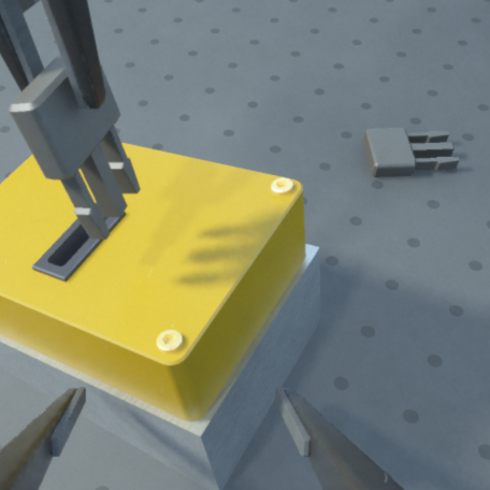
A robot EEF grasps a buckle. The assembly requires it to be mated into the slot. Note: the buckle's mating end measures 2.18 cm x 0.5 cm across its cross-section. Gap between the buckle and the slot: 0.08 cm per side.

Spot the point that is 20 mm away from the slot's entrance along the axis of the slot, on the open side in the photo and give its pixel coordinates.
(54, 182)

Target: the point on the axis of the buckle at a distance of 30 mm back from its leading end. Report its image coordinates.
(65, 103)

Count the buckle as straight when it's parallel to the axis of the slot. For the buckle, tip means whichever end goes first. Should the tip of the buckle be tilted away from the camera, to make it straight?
Yes

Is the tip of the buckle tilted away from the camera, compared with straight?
No

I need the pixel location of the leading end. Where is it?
(116, 213)

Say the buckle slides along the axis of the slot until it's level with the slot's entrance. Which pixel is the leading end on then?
(133, 260)

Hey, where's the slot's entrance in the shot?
(78, 237)

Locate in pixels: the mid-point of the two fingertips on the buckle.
(67, 102)

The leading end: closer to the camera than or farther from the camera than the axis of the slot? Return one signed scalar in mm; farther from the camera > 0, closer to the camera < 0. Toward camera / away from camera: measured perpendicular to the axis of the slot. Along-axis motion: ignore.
-17

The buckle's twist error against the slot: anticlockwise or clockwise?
The twist error is anticlockwise.

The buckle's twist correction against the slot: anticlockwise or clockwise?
The twist correction is clockwise.

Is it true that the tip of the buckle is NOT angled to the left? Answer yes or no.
yes

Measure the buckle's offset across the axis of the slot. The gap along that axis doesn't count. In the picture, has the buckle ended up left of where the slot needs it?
No

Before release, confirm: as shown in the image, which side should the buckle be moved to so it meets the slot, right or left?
Left

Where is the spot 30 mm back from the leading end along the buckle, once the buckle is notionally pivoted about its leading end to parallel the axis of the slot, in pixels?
(77, 104)

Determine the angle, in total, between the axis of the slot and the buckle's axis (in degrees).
6.8°
